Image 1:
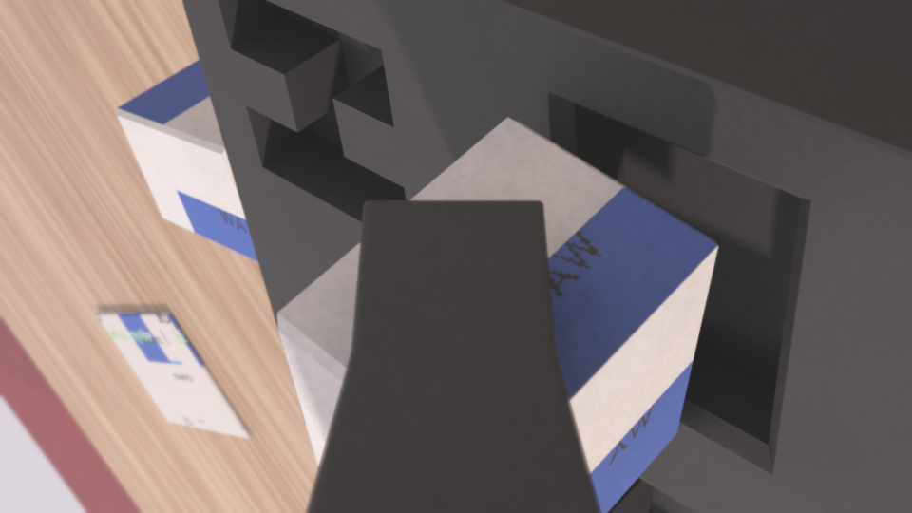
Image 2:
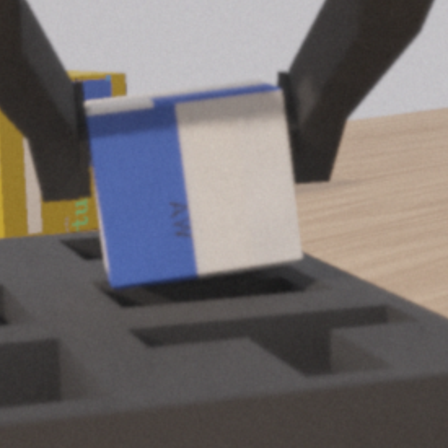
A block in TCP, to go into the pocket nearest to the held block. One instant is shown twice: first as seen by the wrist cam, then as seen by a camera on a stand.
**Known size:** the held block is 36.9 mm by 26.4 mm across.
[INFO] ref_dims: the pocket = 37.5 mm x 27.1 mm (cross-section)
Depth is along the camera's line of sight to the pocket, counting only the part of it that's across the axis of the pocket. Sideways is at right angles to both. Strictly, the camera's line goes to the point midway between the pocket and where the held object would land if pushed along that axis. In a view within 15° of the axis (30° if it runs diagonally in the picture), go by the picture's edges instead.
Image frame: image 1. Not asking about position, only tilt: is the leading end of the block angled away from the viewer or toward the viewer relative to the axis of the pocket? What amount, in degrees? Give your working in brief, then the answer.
If it were straight, the block would be seen about 55° from end-on
It's seen about 60° from end-on
Its back end leans 60 - 55 = 5° away from the viewer, so its leading end points toward the viewer
=> toward, 5°
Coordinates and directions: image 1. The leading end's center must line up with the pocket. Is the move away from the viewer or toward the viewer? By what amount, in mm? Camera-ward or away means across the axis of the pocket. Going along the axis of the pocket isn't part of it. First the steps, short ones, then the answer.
Image 1: leading end at x=603, y=281, pocket at x=664, y=291
Image 2: leading end at x=202, y=266, pocket at x=210, y=285
Let g be the gap along the axis, d the offset away from image 1's camera, and s the offset downward in image 1
s ≈ -5.6 mm
In image 1 it looks 4.1 mm out along the axis: 0.8 g + 0.6 d + 0.02 s = 4.1
In image 2 it looks -1.5 mm across the axis (right is positive): -0.96 d - 0.28 s = -1.5
Solving: g = 2.9 mm, d = 3.2 mm
=> toward, 3.2 mm
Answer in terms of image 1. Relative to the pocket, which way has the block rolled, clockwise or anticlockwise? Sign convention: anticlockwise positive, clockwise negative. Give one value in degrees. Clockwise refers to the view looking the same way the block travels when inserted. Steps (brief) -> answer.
Across its leading end, its midline runs from x=520, y=226 to x=692, y=340
Matched to the pocket, that would run from x=521, y=237 to x=693, y=329
So it's rolled about 9° clockwise
=> -9
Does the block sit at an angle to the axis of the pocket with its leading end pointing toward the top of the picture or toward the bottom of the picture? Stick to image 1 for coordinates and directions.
up
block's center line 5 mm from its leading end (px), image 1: x=575, y=308
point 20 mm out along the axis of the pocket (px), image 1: x=552, y=400
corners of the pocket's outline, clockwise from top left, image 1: x=563, y=112, x=789, y=208, x=758, y=455, x=573, y=351
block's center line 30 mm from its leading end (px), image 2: x=181, y=117
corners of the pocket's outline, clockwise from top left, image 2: x=101, y=282, x=281, y=267, x=323, y=288, x=130, y=305
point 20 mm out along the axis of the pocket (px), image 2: x=206, y=184
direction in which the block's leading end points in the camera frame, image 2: [0.11, 0.98, 0.16]
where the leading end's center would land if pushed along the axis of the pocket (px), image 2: x=202, y=280
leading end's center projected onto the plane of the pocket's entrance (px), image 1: x=618, y=267
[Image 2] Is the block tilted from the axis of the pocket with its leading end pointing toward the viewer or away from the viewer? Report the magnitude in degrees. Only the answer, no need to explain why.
0°
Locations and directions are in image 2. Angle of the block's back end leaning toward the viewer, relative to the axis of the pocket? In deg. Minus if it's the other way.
0
